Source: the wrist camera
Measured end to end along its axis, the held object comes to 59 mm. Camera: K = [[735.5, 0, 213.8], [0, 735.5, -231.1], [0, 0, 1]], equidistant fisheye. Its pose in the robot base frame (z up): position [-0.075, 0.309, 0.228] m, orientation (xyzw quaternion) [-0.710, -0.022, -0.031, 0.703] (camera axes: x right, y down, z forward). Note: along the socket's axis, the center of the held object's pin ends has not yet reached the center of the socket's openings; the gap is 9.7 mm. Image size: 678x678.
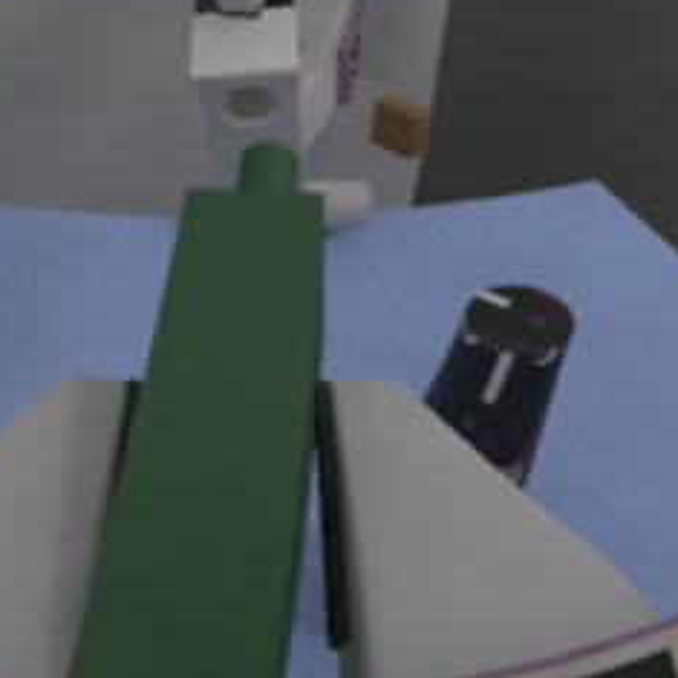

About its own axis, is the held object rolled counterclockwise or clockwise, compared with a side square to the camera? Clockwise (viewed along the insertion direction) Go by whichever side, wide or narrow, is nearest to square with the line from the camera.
counterclockwise
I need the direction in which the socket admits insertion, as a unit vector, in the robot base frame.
[0.00, 0.92, 0.40]
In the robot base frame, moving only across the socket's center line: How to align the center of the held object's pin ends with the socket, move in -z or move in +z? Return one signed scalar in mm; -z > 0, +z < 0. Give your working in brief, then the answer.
Move right ≈ -2.1 mm, along [0.99, -0.06, 0.13]
Move away from the camera ≈ 3.0 mm, along [0.14, 0.39, -0.91]
z: -2.1 × 0.13 + 3.0 × -0.91 = -3.0 mm
Answer: 3.0
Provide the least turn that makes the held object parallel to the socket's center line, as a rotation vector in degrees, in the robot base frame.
[-1, -3, 7]
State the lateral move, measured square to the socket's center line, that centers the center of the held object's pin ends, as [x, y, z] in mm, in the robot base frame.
[-1.7, 1.3, -3.0]
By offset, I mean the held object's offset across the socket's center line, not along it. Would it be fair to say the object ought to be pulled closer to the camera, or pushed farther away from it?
pushed
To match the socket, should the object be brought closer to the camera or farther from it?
Farther
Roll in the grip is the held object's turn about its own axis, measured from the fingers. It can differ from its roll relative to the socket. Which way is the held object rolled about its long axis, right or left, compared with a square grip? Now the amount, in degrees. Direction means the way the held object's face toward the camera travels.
left, 6°
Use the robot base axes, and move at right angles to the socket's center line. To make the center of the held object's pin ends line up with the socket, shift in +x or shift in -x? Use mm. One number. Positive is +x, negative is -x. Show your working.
Move right ≈ -2.1 mm, along [0.99, -0.06, 0.13]
Move away from the camera ≈ 3.0 mm, along [0.14, 0.39, -0.91]
x: -2.1 × 0.99 + 3.0 × 0.14 = -1.7 mm
Answer: -1.7
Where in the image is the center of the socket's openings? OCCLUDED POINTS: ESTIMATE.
(255, 152)
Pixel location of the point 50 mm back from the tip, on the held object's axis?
(210, 627)
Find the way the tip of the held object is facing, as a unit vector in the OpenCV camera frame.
[0.15, -0.41, 0.90]
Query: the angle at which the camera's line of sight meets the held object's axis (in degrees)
58°
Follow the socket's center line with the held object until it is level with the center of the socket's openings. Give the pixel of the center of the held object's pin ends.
(272, 137)
